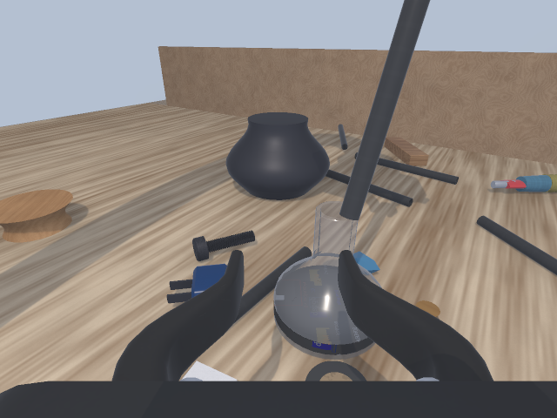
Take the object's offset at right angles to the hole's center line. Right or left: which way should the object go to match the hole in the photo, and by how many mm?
Left, 6.3 mm

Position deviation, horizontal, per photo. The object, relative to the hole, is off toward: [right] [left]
Right

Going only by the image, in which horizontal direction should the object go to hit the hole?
Leftward

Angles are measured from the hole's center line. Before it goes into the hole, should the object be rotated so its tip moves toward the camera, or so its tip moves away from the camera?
It should be rotated so its tip moves away from the camera.

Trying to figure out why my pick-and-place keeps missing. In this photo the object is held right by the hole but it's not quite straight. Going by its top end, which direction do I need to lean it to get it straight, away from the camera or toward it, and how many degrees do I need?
Toward the camera, 13°

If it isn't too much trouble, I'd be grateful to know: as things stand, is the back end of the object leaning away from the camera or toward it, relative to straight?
Away

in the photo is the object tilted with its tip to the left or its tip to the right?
left

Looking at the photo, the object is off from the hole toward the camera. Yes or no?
Yes

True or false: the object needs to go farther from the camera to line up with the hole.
True

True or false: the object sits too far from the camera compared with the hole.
False
